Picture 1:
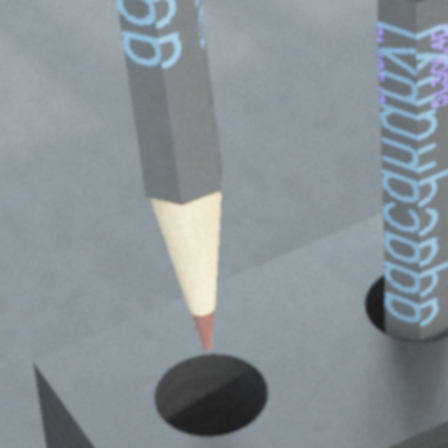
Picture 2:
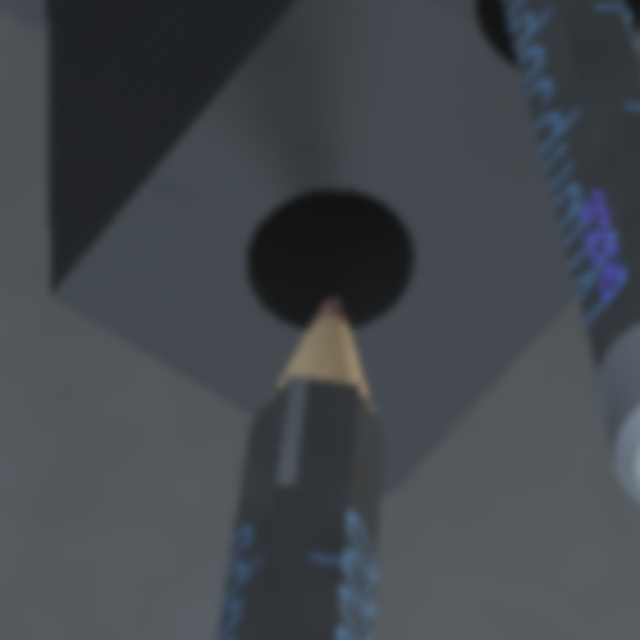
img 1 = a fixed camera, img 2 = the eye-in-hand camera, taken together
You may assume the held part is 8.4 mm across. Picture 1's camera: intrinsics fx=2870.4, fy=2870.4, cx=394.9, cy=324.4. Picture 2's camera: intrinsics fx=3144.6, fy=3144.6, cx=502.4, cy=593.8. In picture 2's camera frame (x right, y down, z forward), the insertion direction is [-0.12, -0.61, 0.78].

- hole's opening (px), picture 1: (211, 394)
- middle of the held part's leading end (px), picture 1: (207, 347)
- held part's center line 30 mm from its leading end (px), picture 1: (171, 90)
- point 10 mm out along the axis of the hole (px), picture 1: (205, 326)
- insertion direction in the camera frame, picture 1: [0.02, 0.70, 0.71]
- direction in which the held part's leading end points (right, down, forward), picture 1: [0.08, 0.82, 0.57]
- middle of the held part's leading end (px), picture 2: (332, 301)
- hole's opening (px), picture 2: (330, 261)
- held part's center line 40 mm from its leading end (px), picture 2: (299, 594)
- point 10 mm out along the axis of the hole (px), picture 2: (342, 342)
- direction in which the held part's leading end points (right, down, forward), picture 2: [0.00, -0.49, 0.87]
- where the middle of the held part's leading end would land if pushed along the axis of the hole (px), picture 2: (326, 253)
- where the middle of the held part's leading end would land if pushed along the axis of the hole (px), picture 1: (211, 389)

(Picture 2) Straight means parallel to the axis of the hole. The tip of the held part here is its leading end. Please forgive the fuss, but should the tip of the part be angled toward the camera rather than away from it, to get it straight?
Yes

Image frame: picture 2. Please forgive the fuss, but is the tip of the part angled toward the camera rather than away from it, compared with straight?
No

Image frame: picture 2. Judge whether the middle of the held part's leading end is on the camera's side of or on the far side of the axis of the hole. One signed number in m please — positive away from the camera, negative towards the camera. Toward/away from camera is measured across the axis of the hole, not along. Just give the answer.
-0.001

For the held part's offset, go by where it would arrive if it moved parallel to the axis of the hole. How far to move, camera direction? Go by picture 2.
1 mm away from the camera.

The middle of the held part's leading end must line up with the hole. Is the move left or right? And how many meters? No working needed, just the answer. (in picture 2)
0.000 m
